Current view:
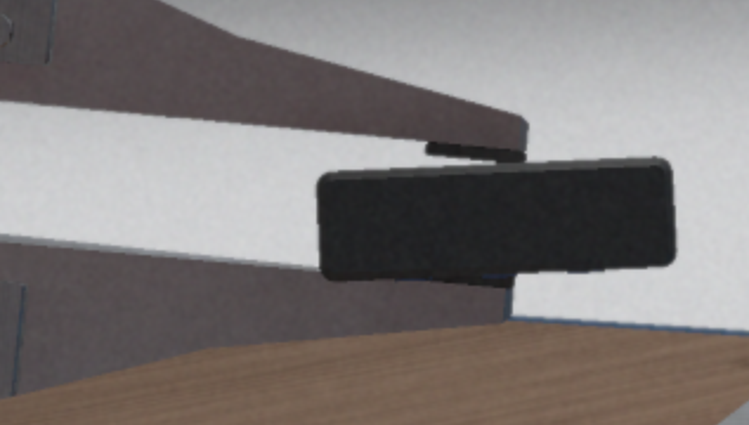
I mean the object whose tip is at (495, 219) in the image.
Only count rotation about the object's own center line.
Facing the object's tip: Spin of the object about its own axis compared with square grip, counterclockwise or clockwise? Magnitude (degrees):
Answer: counterclockwise, 8.0°
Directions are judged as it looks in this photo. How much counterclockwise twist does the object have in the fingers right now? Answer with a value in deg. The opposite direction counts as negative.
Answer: 8.0
